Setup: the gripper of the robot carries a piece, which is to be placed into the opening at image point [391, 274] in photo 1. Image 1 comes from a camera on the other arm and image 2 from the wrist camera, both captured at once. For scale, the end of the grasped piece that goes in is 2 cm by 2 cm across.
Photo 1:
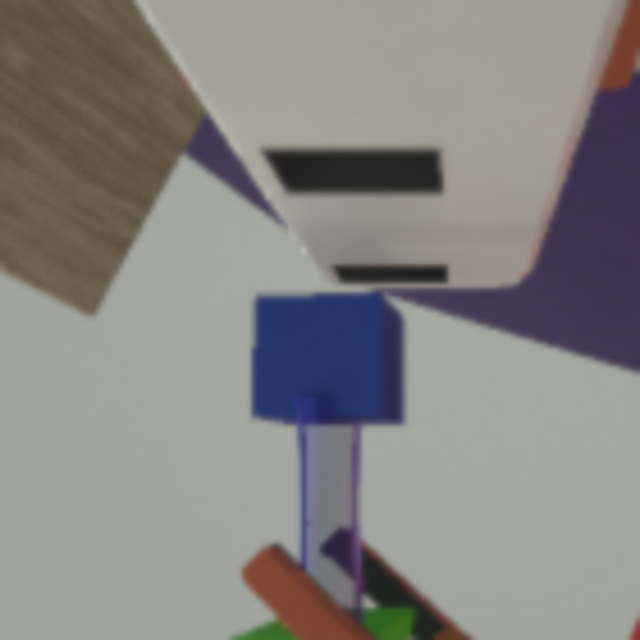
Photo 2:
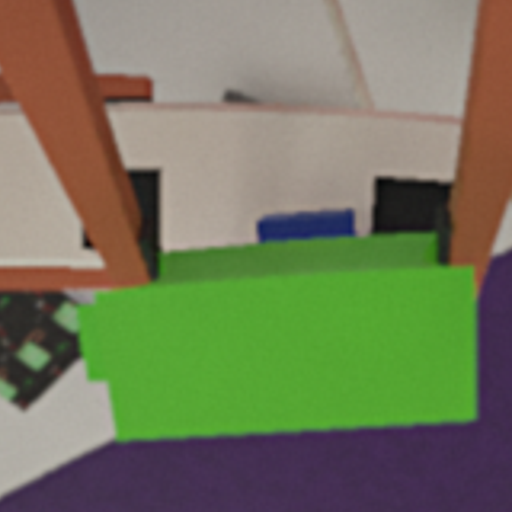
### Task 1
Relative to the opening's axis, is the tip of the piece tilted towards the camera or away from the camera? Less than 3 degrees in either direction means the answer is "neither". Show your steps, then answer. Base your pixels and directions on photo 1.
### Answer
If it were straight, the piece would be seen about 82° from end-on
It's seen about 81° from end-on
Its rear end leans 82 - 81 = 1° towards the camera, so its tip points away from the camera
Answer: neither

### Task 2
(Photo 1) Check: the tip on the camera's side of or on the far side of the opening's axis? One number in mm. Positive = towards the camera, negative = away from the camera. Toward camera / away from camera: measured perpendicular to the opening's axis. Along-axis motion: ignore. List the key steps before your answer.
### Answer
Tip at (331, 303), opening at (391, 274)
Gap along the axis ≈ 8.8 mm
Pushed straight in, it lands at (332, 249)
Its miss has a component of 24.3 px towards the camera
Scale that way ≈ 1.07 px/mm
Offset = 24.3 / 1.07 = 22.7 mm
Answer: +22.7

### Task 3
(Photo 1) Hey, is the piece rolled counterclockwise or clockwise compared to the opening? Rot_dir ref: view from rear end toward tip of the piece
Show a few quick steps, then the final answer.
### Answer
Across its tip, its midline runs from (274, 305) to (390, 302)
Matched to the opening, that would run from (273, 303) to (390, 303)
So it's rolled about 7° counterclockwise
Answer: counterclockwise

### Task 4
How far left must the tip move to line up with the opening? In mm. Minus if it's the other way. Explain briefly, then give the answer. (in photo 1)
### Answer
Tip at (331, 303), opening at (391, 274)
Gap along the axis ≈ 8.8 mm
Pushed straight in, it lands at (332, 249)
Its miss has a component of 59.0 px left
Scale that way ≈ 5.82 px/mm
Offset = 59.0 / 5.82 = 10.1 mm
Answer: -10.1

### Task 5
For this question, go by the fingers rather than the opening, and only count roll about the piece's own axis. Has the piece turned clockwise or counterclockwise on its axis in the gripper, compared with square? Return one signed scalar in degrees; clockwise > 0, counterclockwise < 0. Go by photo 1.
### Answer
-2
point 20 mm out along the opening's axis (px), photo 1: (390, 384)
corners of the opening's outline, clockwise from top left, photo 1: (329, 264), (446, 264), (447, 284), (341, 284)
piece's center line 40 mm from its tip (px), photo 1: (331, 555)
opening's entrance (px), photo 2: (413, 220)
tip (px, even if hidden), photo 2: (312, 254)
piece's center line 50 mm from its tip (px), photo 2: (300, 297)
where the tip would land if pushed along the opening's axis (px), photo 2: (313, 248)
